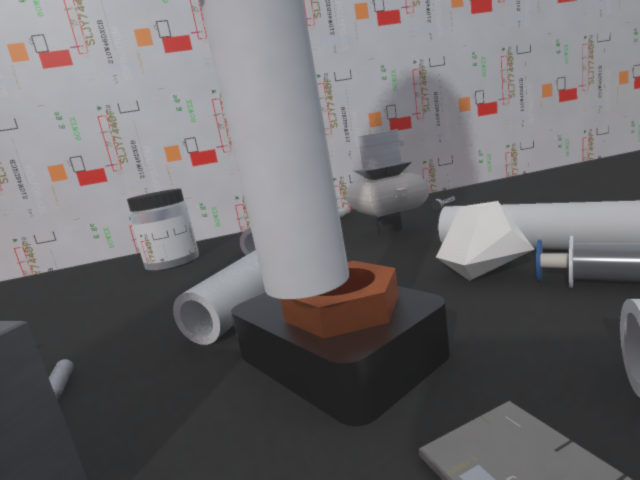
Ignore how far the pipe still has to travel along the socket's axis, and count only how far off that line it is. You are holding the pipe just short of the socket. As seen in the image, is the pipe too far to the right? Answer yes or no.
No

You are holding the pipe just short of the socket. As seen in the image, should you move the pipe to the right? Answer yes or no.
Yes

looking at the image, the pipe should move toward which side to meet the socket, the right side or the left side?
the right side

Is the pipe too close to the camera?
Yes.

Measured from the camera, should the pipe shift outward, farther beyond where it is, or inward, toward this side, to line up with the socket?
Outward

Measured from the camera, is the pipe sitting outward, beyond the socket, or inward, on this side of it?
Inward
